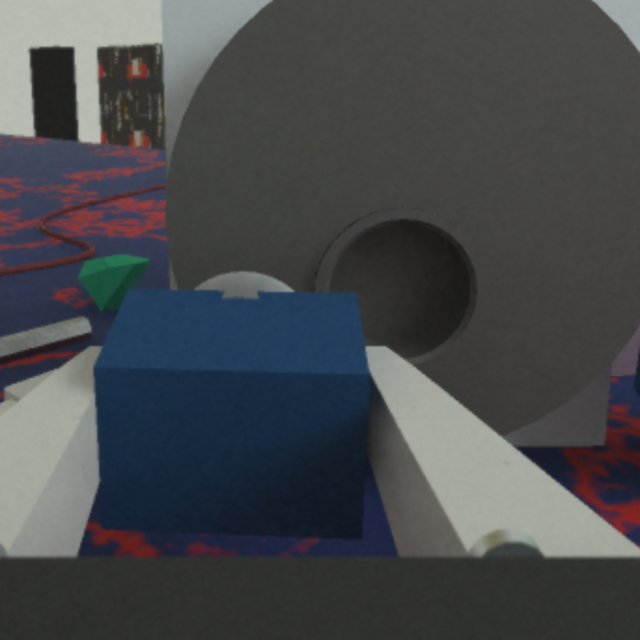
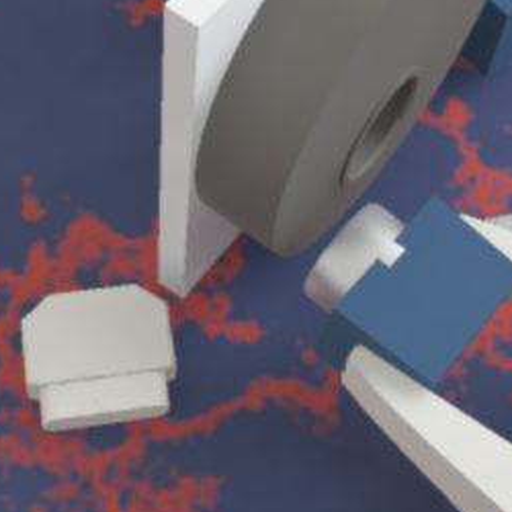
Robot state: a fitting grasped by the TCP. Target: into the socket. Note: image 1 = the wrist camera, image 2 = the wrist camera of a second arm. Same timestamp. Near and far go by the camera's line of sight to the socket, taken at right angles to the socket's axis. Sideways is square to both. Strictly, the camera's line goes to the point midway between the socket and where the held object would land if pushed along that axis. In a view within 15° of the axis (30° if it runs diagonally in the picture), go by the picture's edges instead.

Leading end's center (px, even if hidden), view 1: (244, 337)
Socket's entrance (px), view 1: (400, 294)
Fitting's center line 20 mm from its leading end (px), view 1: (237, 398)
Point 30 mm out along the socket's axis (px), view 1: (452, 362)
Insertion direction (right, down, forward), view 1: [0.00, -0.17, 0.98]
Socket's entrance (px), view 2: (383, 128)
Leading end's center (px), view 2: (338, 246)
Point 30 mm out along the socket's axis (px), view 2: (499, 202)
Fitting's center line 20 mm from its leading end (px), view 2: (413, 306)
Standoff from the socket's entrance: 0.0078 m
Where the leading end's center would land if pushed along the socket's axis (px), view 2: (308, 226)
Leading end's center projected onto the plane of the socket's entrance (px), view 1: (244, 321)
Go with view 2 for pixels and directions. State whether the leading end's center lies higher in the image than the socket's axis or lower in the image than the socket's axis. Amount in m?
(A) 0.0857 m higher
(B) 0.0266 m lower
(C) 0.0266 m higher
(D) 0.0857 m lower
B
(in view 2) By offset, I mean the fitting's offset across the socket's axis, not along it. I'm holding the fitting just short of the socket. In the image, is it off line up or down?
down
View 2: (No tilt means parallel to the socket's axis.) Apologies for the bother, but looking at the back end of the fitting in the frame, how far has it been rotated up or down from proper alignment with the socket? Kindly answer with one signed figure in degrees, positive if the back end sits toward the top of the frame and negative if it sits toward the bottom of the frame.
-5°
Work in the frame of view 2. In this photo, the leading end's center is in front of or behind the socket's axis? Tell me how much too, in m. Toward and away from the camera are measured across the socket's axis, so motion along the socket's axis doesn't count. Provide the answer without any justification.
0.0103 m in front
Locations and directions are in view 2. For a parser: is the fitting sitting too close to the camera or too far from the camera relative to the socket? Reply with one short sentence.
It is too close to the camera.
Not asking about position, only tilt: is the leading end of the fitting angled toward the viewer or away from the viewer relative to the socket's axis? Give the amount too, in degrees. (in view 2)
1° toward
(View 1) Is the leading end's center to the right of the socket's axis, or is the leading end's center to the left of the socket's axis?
Left
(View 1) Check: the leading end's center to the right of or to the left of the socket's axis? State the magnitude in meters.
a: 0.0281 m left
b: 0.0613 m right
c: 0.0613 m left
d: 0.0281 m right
a
